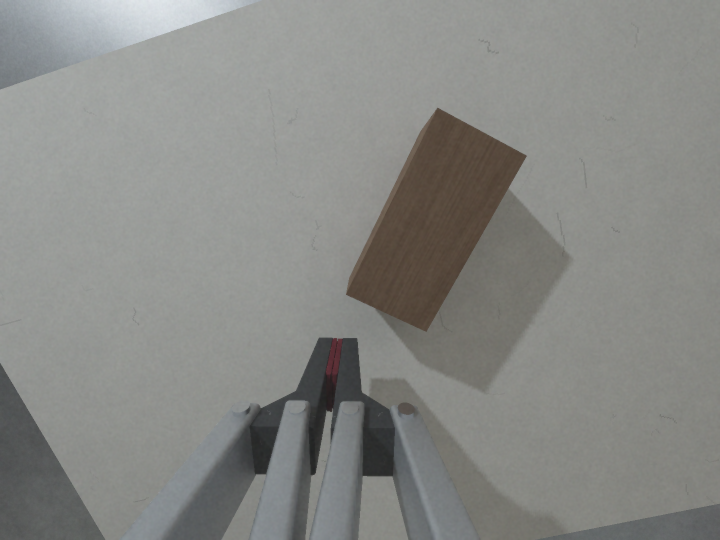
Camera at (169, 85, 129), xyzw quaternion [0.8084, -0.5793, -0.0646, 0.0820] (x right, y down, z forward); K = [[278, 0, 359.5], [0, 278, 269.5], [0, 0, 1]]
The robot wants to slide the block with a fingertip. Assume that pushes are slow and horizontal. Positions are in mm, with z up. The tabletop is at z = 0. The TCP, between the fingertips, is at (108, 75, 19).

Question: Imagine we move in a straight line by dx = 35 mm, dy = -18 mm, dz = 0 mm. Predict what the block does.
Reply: It slides, and turns counterclockwise by about 10° (seen from above).

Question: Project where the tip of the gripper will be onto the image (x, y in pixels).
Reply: (406, 294)
